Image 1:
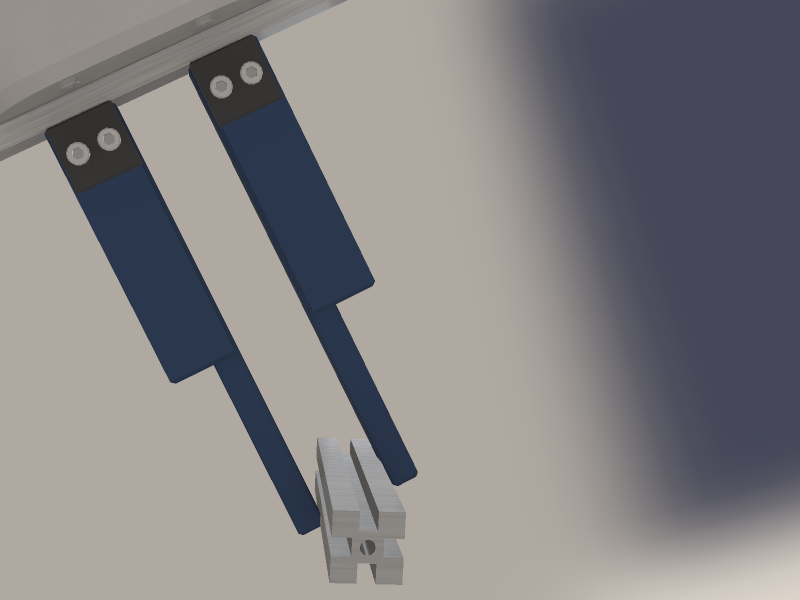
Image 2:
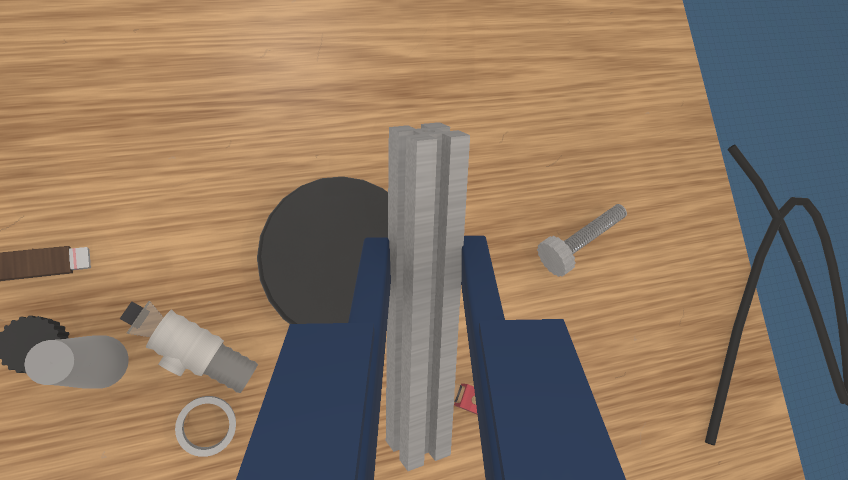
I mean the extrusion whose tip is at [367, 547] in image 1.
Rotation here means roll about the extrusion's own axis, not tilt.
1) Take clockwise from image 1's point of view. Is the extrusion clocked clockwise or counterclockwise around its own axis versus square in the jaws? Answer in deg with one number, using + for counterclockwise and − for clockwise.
-29

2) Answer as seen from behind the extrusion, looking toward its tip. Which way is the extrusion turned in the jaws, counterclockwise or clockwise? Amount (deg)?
Counterclockwise, 29°

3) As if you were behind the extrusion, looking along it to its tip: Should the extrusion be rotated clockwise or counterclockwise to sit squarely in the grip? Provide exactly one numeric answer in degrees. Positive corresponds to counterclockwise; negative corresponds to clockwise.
-29
